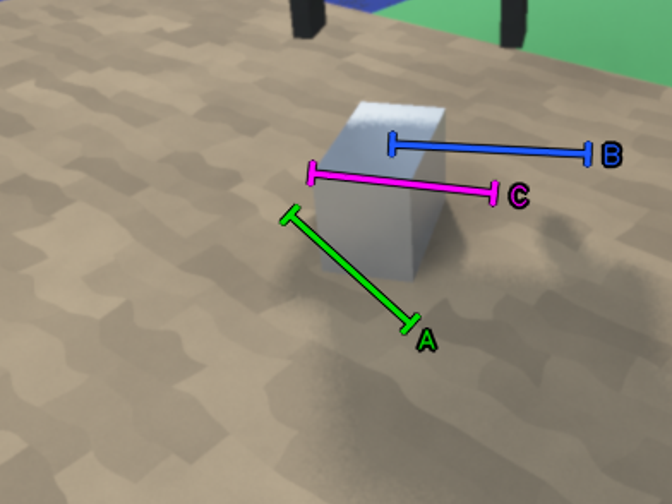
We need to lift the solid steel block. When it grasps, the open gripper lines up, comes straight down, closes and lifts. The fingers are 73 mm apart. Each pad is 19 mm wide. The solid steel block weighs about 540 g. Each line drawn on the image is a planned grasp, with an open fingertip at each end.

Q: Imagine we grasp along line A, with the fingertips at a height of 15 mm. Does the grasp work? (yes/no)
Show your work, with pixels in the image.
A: Open fingertips: [289, 214] and [410, 323]
Way in: clear.
The fingers overlap it by 24 mm from their tips.
They meet a corner or a slope.
That's too steep for friction to hold.
Answer: no
